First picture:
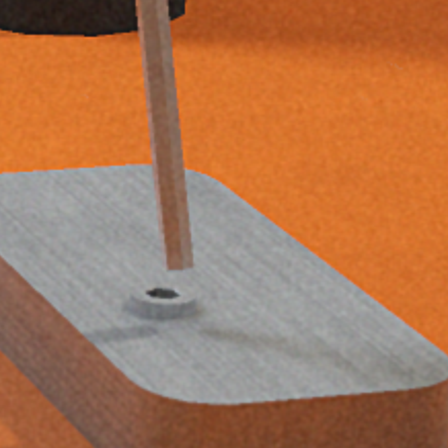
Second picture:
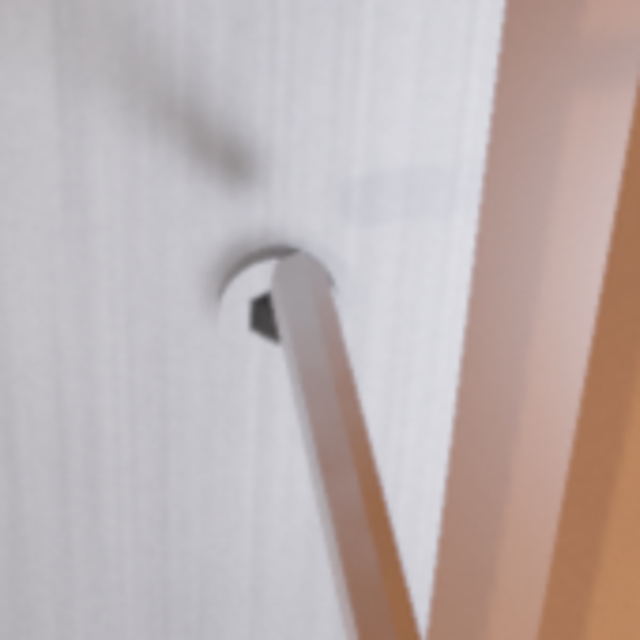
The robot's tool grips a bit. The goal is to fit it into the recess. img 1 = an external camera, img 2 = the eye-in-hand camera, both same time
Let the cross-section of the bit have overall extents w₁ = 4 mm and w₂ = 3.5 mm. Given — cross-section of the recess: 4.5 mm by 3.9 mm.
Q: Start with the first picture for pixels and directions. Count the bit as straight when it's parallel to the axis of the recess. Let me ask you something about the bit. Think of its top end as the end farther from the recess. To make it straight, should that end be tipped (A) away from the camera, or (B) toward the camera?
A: B

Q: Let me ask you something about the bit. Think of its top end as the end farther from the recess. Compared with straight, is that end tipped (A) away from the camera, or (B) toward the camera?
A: A

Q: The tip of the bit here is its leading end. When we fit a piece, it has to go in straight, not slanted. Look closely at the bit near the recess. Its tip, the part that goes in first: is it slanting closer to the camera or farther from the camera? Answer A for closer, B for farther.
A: A

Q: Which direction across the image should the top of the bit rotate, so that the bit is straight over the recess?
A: Right

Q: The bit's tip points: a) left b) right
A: b

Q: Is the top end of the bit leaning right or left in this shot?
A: Left.

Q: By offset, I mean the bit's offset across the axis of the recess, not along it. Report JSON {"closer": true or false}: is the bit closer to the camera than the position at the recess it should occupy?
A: {"closer": true}

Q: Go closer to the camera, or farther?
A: Farther.

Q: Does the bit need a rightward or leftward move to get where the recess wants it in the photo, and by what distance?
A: Leftward, 1.7 mm

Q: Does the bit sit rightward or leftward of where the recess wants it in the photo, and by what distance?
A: Rightward, 1.7 mm
